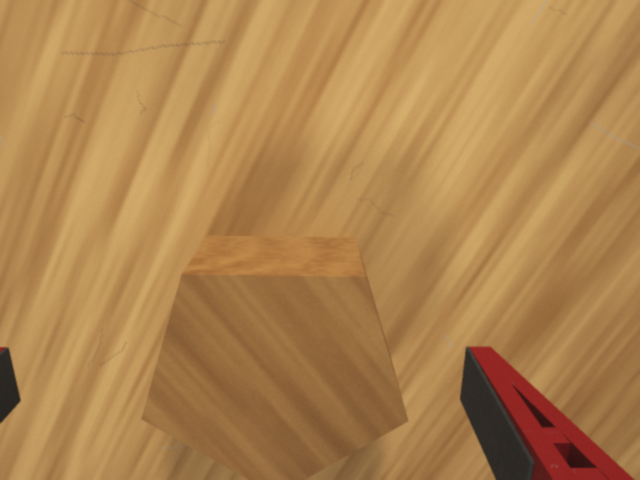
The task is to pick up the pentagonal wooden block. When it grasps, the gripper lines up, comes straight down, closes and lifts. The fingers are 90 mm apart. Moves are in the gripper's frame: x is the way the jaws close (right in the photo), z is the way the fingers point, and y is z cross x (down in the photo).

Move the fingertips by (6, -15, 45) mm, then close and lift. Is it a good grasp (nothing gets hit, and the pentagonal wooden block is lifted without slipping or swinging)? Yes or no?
Yes
